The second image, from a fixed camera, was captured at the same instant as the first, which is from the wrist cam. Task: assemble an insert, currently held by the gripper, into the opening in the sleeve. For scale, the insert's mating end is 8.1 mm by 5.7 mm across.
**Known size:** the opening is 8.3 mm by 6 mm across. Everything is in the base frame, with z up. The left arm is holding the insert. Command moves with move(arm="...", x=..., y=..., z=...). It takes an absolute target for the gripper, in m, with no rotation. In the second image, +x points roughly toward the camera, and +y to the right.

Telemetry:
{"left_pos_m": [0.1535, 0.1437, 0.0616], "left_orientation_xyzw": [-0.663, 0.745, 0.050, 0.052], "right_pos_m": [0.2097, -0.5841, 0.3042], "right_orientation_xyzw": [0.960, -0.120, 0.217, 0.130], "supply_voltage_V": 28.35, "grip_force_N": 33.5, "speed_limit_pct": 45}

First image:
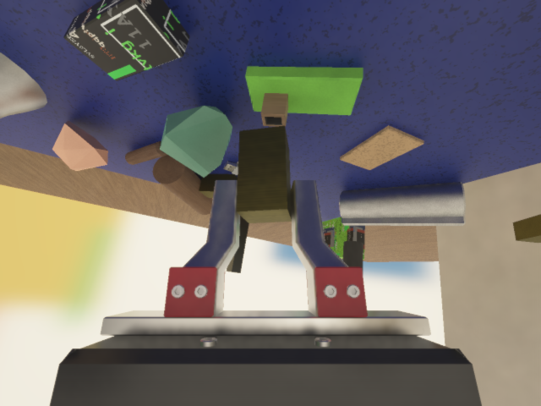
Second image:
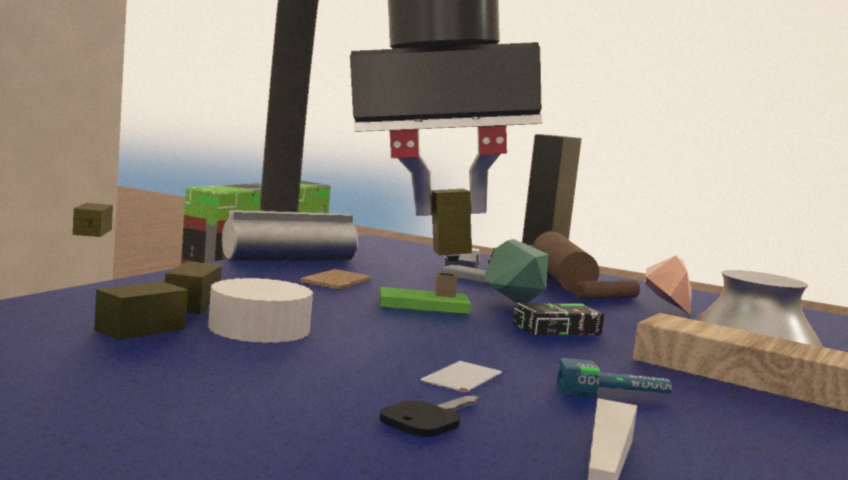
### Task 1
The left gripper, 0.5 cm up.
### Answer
move(arm="left", x=0.1535, y=0.1437, z=0.0666)
